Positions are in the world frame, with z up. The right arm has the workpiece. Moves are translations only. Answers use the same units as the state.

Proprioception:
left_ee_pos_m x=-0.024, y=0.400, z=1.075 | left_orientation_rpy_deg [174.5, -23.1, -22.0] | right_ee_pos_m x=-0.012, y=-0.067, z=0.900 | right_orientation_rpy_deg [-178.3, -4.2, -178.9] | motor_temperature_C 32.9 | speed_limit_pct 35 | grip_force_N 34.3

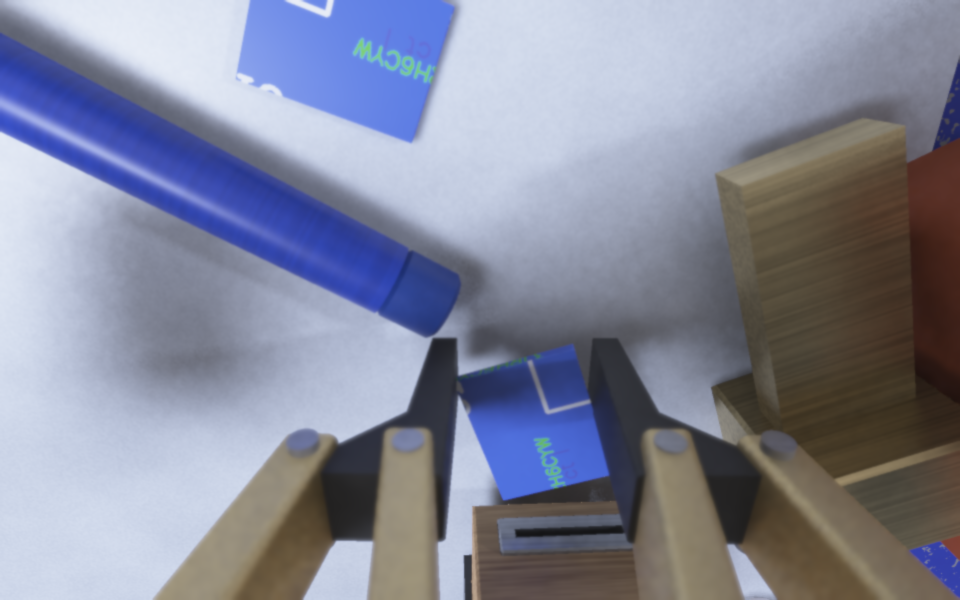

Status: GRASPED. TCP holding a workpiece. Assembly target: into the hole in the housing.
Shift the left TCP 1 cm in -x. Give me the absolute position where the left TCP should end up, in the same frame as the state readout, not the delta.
x=-0.034, y=0.400, z=1.075
